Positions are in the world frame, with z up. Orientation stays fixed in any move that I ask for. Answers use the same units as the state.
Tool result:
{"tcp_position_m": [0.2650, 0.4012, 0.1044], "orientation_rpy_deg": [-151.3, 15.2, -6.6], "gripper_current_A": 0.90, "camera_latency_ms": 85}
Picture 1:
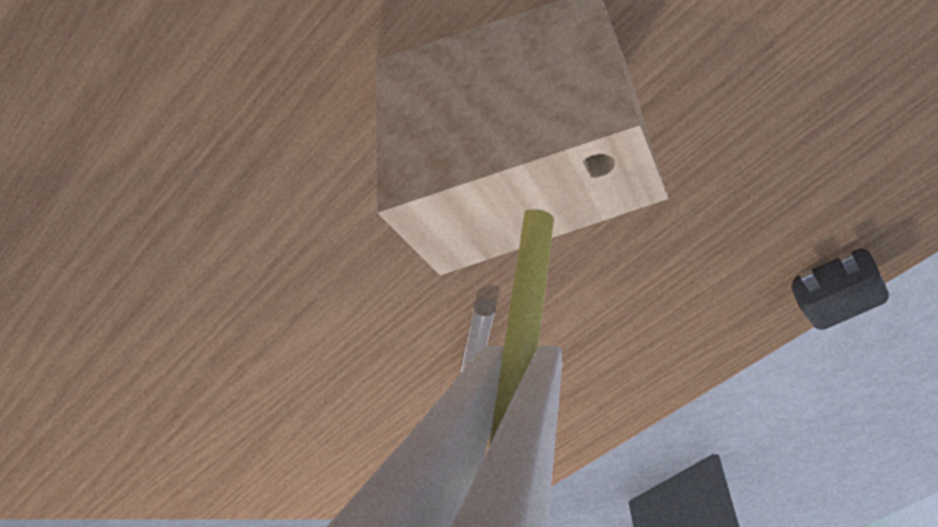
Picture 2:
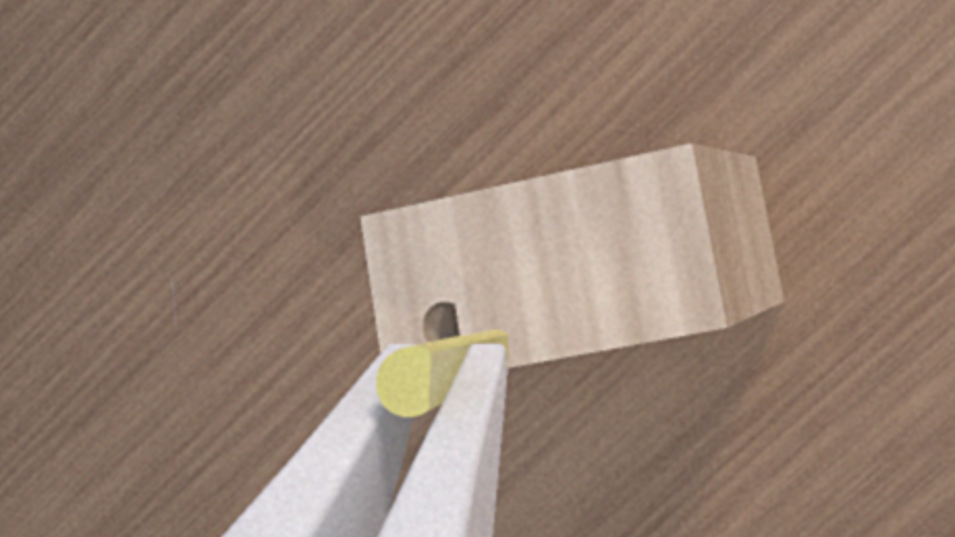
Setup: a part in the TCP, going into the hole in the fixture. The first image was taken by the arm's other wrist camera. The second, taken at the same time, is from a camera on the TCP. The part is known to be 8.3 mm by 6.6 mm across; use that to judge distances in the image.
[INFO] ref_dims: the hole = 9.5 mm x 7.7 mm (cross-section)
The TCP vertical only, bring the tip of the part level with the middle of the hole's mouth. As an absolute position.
[0.2650, 0.4012, 0.0898]
